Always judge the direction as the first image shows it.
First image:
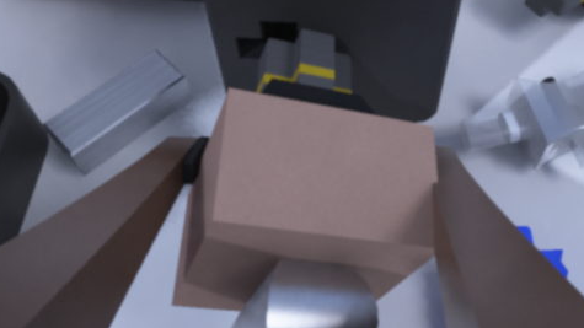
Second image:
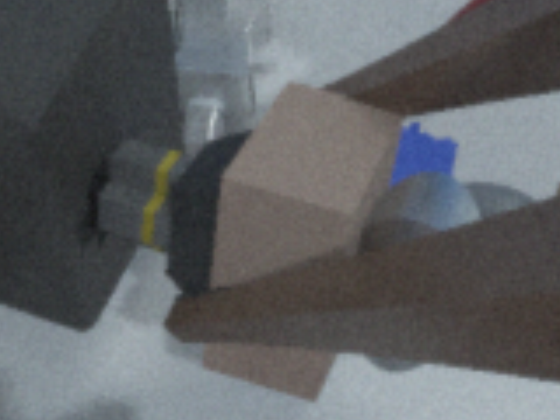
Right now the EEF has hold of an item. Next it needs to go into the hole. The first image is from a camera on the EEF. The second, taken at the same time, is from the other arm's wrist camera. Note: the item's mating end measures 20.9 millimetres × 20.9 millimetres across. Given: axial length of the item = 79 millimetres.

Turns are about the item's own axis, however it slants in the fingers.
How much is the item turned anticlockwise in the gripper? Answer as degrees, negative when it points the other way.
-19

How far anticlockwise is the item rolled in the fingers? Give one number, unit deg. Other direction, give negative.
-19

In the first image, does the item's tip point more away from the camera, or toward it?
Away
